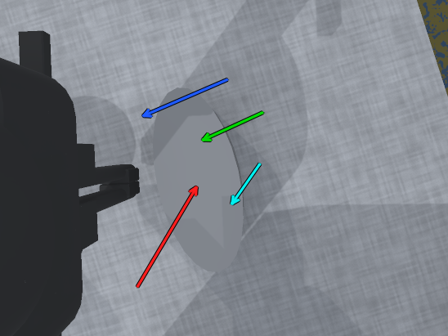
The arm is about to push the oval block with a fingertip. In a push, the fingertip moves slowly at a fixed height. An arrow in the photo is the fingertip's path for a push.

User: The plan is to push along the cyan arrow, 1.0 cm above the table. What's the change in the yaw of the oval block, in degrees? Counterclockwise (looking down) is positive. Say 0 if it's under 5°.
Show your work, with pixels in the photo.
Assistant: The push goes from (259, 164) to (232, 203).
In the photo, it goes mostly down.
The center of mass is at (201, 177).
The push's line passes right of the center of mass.
Pushing down, right of the center of mass, turns it clockwise.
Answer: -22
